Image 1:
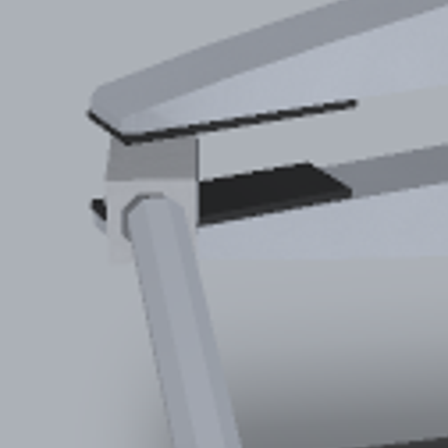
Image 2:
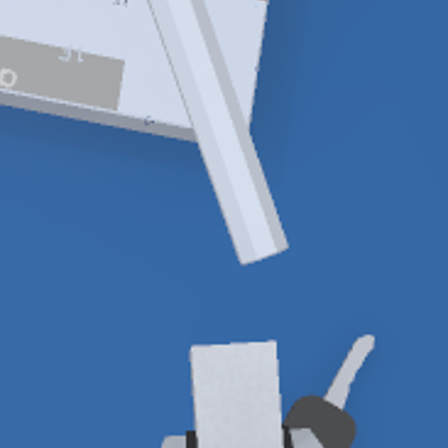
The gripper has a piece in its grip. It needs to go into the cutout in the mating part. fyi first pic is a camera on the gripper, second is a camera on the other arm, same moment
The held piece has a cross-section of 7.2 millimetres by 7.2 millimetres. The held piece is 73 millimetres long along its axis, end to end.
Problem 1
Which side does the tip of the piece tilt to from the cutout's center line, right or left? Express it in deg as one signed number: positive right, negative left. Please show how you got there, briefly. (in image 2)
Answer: Tip at [264, 257]
30 mm back along its center line: [193, 53]
If it were straight, that would be at [250, 50]
The difference has a component of 56.2 px left
At about 6.94 px/mm, that's 56.2 / 6.94 = 8.1 mm
Its rear end leans asin(8.1 / 30) = 16° that way, so its tip points right
Answer: 16
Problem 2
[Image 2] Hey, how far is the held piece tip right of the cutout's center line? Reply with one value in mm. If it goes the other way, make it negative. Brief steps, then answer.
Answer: Tip at [264, 257], cutout at [231, 347]
Gap along the axis ≈ 12.7 mm
Pushed straight in, it lands at [270, 343]
Its miss has a component of 39.5 px right
Scale that way ≈ 6.76 px/mm
Offset = 39.5 / 6.76 = 5.8 mm
Answer: 5.8
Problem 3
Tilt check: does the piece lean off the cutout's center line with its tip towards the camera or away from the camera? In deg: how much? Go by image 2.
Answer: 11° away
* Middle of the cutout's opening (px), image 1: [151, 222]
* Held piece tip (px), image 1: [155, 218]
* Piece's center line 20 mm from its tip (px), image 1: [179, 322]
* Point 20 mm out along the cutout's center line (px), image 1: [146, 283]
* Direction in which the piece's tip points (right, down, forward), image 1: [-0.14, -0.73, 0.67]
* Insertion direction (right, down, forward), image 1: [0.03, -0.52, 0.85]
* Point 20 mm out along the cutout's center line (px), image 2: [221, 210]
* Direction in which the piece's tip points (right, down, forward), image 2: [0.34, 0.92, 0.21]
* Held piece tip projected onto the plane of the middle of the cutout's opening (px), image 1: [158, 182]
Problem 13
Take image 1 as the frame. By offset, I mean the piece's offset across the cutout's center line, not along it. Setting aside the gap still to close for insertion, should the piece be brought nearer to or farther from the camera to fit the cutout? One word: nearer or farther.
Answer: farther
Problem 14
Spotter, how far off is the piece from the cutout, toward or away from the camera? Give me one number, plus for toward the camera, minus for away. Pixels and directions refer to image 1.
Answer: +5.9 mm
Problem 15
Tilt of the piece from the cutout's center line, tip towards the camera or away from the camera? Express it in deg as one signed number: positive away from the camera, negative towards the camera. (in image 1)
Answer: -16
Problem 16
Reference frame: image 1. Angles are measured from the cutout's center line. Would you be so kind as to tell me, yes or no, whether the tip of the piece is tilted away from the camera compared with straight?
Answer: No
